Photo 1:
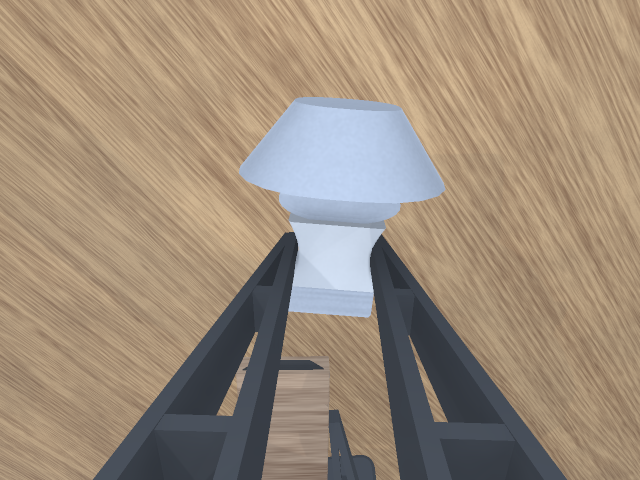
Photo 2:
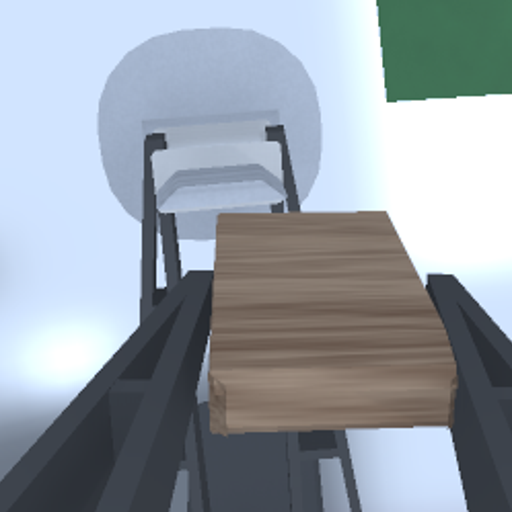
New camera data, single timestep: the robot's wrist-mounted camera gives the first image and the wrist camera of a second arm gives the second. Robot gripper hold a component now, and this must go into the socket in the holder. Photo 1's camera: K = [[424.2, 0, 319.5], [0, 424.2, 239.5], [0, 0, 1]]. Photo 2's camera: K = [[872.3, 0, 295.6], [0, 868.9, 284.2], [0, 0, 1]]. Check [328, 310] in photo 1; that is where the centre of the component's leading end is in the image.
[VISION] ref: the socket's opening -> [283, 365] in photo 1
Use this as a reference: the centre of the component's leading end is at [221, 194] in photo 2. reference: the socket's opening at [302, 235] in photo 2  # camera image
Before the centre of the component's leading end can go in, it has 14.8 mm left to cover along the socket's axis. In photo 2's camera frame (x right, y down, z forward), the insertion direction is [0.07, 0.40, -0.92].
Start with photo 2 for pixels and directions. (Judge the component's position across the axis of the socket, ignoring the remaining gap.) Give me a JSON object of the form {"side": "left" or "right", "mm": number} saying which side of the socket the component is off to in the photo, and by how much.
{"side": "left", "mm": 11}
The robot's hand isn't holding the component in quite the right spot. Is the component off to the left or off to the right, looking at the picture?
It's off to the left.
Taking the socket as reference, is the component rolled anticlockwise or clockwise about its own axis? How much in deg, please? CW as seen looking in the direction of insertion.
3.3° clockwise
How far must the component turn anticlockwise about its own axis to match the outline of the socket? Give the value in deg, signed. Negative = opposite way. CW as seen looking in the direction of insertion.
3.3
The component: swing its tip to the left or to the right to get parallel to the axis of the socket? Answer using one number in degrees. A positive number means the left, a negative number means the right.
3.7
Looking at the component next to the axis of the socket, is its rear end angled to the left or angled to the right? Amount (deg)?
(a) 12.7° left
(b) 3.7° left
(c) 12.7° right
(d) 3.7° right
b
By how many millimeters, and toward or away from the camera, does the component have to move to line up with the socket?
2 mm away from the camera.
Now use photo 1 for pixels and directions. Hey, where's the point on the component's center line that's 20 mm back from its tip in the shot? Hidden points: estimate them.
[335, 231]
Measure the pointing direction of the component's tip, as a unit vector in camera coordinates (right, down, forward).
[-0.07, 0.91, 0.40]
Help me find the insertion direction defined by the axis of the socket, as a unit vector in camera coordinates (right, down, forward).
[-0.01, 0.92, 0.40]
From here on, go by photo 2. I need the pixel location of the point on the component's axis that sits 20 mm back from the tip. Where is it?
[215, 158]
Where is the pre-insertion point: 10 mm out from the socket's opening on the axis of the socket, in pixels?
[297, 210]
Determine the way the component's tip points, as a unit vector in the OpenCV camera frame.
[0.13, 0.40, -0.91]
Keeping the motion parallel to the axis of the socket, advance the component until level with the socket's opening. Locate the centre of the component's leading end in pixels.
[220, 228]
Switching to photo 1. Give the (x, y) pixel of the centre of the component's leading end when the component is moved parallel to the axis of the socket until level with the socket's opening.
[327, 361]
